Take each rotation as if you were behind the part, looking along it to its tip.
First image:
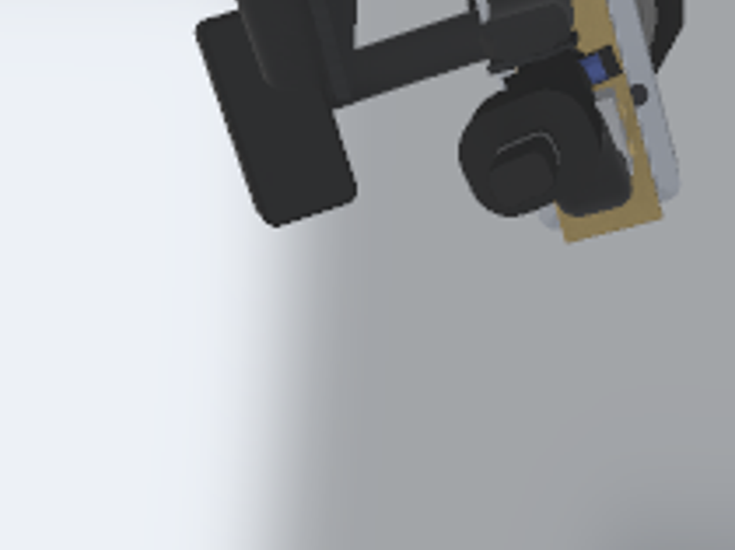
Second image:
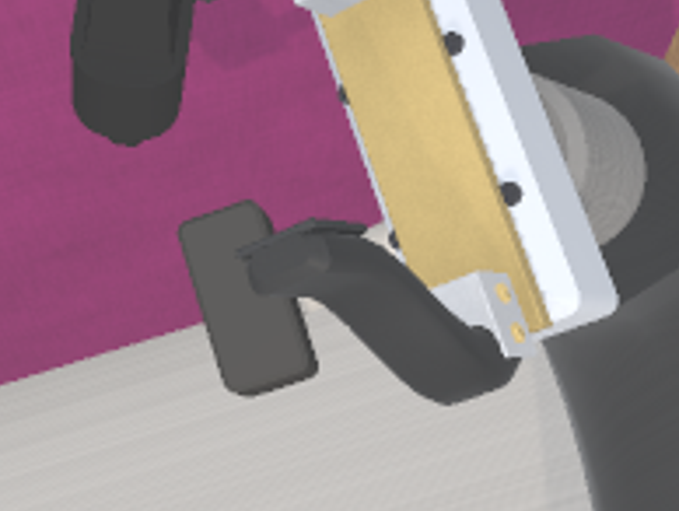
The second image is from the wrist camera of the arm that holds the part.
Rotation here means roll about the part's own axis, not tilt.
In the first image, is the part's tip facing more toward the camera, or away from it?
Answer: Toward
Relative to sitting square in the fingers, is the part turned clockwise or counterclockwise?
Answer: Clockwise
